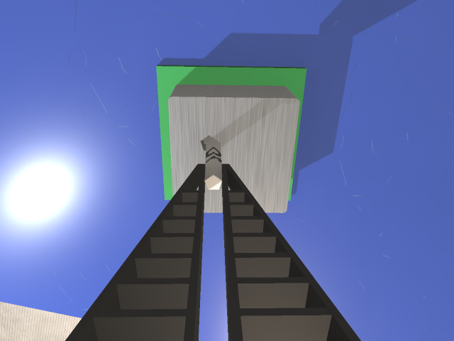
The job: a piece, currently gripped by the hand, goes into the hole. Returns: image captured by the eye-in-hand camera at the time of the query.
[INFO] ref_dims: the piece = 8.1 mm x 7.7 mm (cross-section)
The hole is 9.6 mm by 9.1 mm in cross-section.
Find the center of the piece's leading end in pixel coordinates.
[213, 145]
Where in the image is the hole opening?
[209, 143]
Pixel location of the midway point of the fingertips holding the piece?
[213, 171]
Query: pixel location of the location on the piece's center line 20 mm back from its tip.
[213, 158]
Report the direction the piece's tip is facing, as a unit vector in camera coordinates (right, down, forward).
[-0.02, -0.43, 0.90]
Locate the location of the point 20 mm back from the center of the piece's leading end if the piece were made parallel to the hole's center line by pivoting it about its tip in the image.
[213, 158]
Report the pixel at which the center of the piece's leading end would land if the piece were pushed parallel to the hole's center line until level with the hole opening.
[213, 144]
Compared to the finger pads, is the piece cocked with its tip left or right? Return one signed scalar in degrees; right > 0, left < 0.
0
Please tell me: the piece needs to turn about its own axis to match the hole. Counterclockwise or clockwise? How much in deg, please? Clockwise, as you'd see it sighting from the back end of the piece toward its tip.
0°
